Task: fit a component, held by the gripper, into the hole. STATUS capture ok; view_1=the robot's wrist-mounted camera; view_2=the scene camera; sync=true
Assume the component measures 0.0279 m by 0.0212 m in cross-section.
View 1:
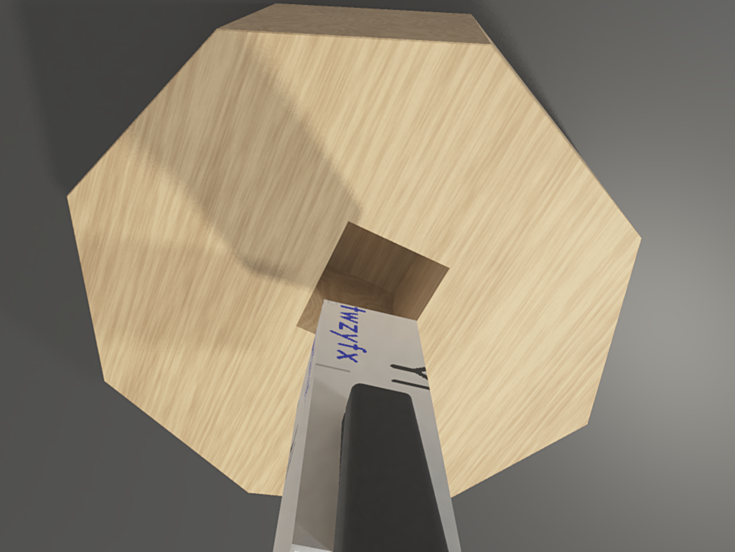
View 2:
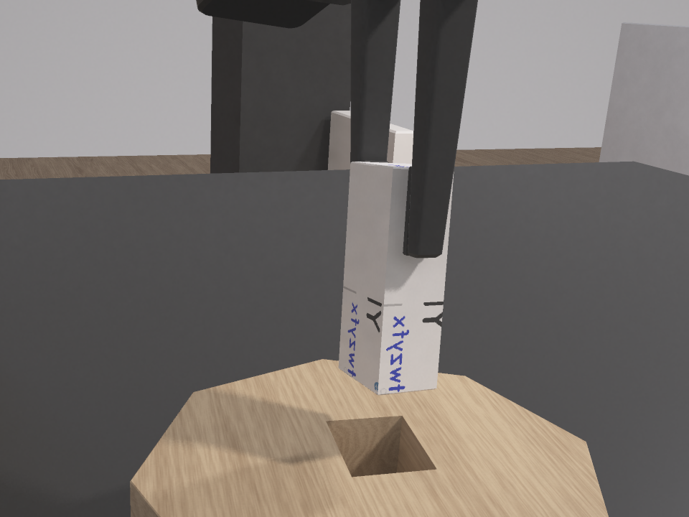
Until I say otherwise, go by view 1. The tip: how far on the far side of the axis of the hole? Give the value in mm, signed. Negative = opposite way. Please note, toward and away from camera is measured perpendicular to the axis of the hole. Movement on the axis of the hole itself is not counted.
2.3

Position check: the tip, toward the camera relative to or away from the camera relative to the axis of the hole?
Away

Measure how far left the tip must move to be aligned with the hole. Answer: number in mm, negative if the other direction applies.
-1.2

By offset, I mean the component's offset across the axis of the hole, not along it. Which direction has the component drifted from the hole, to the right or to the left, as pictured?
It has drifted to the left.

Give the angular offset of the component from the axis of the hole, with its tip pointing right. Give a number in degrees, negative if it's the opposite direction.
-4.2

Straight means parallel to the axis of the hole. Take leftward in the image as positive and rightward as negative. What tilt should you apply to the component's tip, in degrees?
-4.2°

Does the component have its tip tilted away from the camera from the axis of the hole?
Yes

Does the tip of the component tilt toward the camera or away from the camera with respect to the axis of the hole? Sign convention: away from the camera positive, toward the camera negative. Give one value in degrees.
7.2

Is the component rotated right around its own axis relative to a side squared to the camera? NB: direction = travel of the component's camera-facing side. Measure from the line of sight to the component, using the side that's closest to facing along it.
Yes

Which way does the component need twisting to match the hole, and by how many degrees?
Clockwise, 10.8°

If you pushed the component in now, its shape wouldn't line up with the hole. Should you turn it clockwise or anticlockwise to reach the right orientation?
Turn it clockwise.

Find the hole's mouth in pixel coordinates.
(369, 298)

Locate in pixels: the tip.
(355, 362)

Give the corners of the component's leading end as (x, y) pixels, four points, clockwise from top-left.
(325, 300), (413, 321), (382, 418), (300, 401)

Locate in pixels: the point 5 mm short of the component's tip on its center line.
(355, 373)

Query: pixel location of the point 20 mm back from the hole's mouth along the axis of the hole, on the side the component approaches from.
(363, 341)

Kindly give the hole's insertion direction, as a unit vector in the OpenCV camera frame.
[0.09, -0.48, 0.87]

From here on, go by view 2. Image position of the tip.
(385, 379)

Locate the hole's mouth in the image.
(378, 444)

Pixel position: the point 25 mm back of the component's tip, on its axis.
(391, 304)

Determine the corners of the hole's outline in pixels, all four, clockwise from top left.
(325, 421), (402, 415), (437, 469), (351, 477)

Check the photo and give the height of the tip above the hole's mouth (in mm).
25.5 mm

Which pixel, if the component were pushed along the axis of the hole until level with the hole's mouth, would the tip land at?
(379, 448)

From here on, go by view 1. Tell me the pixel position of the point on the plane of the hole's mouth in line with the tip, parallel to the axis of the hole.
(364, 304)

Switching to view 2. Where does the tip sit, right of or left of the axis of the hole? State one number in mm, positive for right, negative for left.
0.4
